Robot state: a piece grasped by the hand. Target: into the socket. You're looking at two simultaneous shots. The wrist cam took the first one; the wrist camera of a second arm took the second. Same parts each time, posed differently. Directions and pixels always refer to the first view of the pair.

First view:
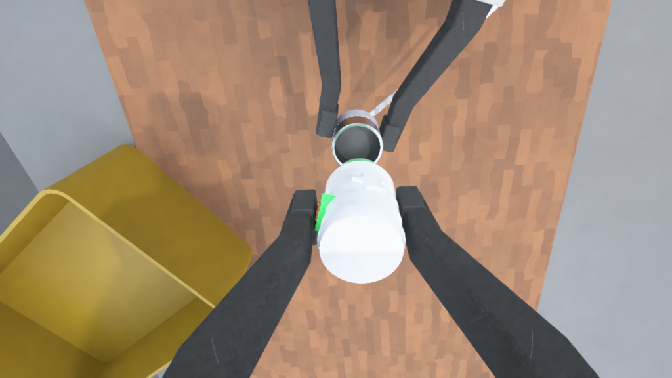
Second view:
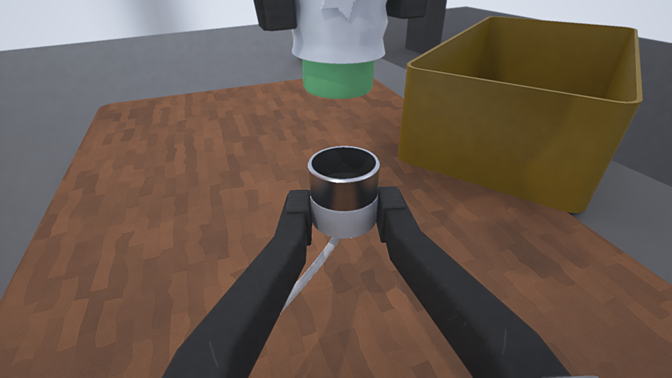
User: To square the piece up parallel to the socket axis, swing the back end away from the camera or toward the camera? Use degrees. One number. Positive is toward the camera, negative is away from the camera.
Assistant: -1

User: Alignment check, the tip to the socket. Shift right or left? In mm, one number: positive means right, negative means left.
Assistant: 0.5

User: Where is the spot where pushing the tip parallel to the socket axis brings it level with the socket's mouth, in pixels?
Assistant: [357, 158]

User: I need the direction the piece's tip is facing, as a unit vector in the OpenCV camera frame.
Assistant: [0.05, -0.46, 0.89]

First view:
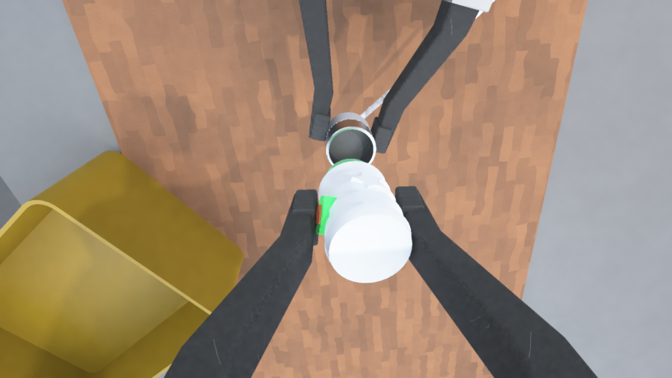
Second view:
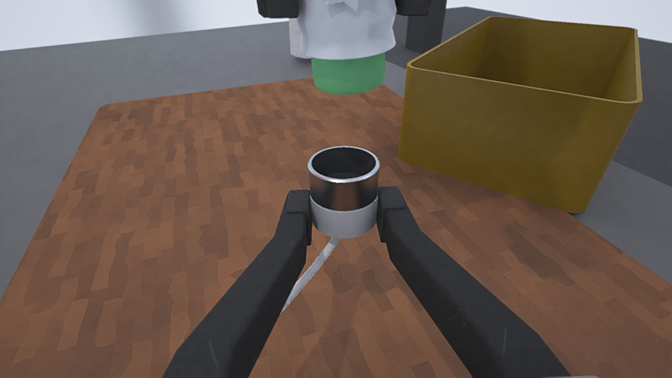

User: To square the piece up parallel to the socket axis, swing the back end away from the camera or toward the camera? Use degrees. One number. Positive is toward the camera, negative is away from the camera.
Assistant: -1

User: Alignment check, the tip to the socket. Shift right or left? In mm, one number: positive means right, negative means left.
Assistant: 3.5

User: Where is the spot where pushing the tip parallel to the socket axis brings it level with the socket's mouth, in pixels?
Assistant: [345, 156]

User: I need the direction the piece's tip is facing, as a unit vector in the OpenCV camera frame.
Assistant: [-0.10, -0.45, 0.89]
